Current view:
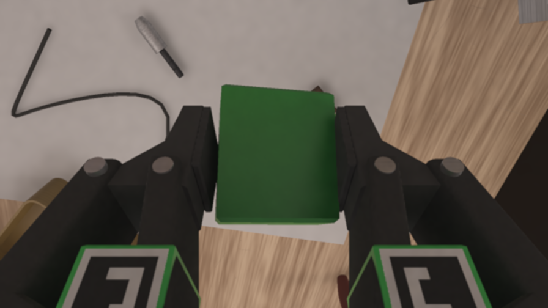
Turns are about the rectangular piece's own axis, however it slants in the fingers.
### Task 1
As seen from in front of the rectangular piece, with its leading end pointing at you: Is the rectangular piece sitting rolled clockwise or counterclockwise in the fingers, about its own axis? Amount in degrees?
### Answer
Counterclockwise, 11 degrees
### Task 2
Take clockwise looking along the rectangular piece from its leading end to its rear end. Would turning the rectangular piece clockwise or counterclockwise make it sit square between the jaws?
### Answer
Clockwise
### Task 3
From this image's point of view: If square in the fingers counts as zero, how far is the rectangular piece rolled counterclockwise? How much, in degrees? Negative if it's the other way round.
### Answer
-11
